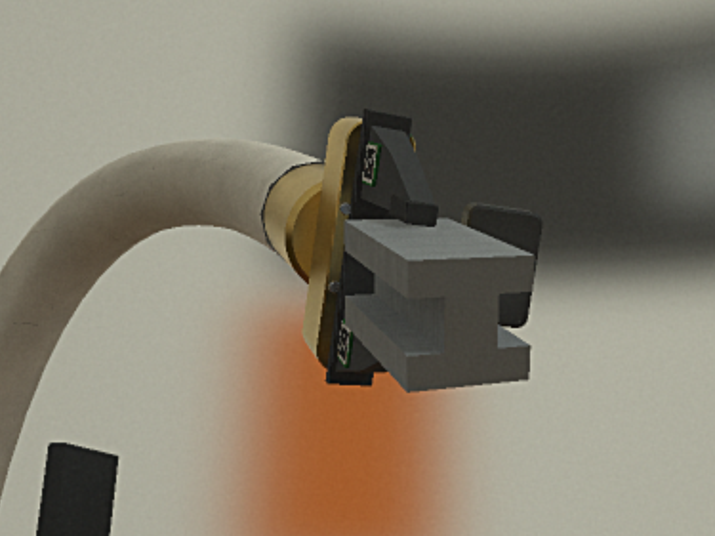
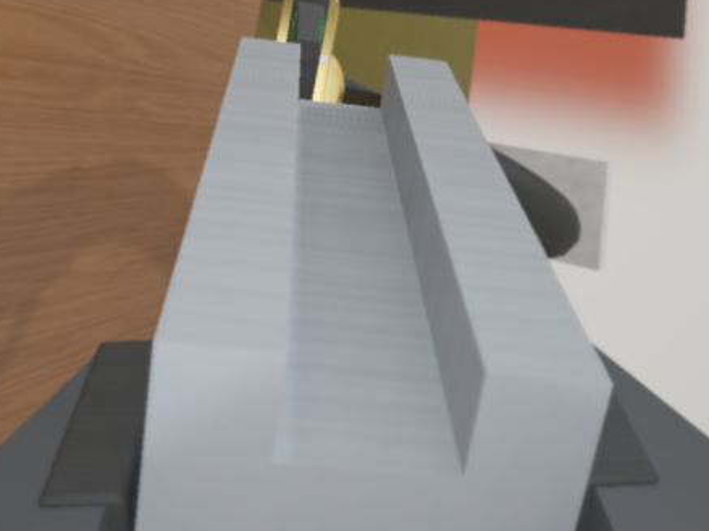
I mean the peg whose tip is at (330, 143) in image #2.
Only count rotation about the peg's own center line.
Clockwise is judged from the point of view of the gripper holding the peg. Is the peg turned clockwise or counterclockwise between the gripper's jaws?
Clockwise

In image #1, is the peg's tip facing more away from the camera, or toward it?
Toward
